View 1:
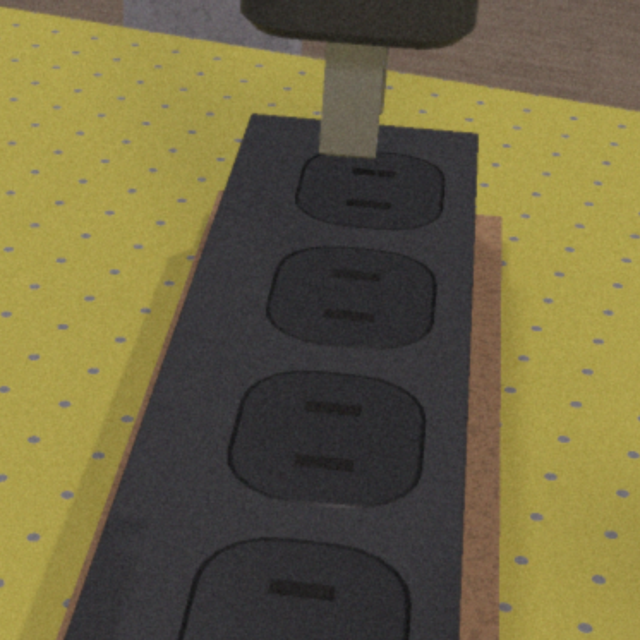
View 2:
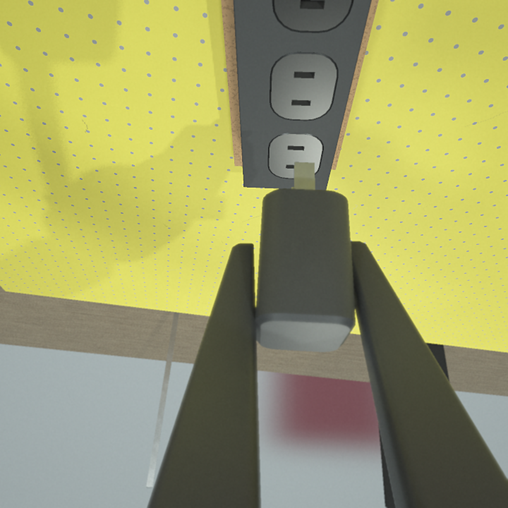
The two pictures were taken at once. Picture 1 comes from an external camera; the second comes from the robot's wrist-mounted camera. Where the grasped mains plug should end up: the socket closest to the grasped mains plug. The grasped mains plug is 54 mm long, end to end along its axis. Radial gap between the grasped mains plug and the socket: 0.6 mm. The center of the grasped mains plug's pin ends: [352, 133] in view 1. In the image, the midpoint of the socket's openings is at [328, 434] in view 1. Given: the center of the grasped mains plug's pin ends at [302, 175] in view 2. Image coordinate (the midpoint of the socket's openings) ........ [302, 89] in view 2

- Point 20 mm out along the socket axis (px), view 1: [339, 300]
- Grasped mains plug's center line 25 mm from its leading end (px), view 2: [302, 241]
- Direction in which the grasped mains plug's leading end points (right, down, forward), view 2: [0.06, -0.88, 0.47]
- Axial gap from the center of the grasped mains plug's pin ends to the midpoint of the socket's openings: 41.9 mm
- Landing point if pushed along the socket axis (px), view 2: [302, 88]
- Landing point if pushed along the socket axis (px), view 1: [328, 432]
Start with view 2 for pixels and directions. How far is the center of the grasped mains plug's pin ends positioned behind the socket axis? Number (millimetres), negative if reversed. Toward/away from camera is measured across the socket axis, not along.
-0.5
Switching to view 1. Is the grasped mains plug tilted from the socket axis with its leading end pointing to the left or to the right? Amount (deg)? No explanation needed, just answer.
0.0°
